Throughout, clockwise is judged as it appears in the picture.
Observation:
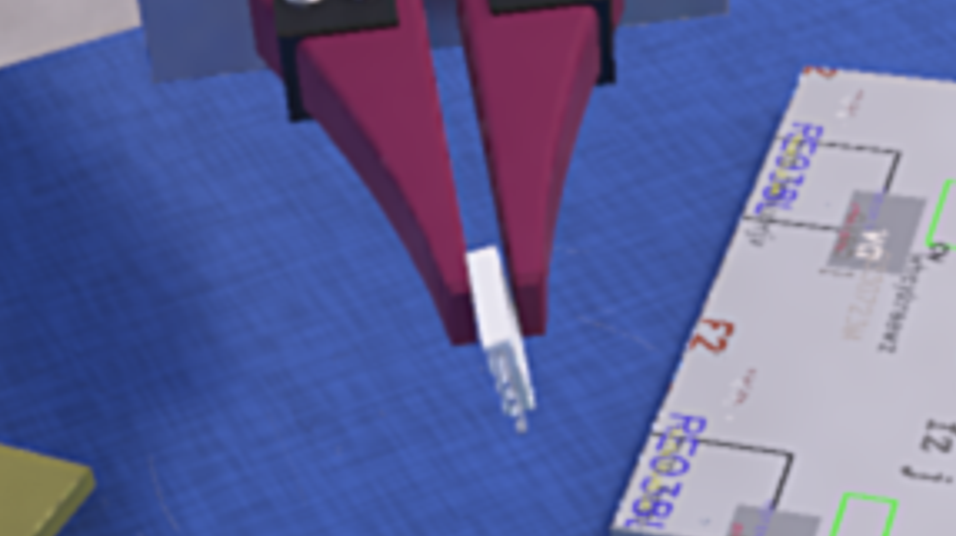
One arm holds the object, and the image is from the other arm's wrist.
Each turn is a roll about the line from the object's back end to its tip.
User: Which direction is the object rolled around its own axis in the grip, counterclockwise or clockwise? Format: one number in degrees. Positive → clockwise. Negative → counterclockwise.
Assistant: -10

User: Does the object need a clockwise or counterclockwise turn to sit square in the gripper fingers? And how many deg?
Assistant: clockwise, 10°
